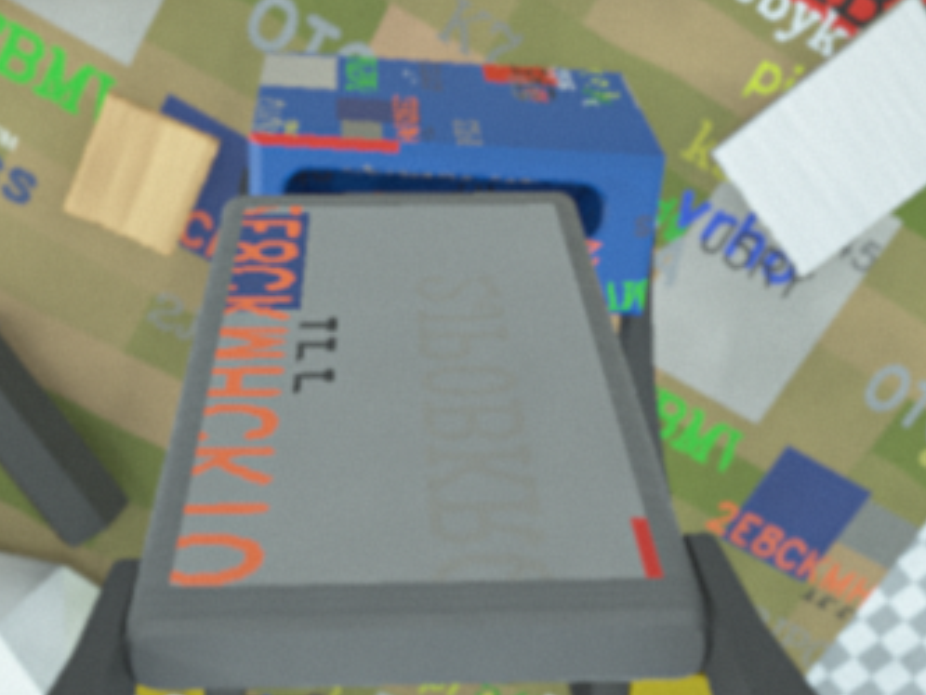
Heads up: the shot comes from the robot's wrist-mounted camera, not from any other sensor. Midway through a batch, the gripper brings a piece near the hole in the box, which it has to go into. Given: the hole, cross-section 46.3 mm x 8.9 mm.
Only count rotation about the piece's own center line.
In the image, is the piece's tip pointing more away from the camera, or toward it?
away

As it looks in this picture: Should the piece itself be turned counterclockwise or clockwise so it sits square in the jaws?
counterclockwise

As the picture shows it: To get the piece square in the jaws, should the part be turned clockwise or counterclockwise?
counterclockwise
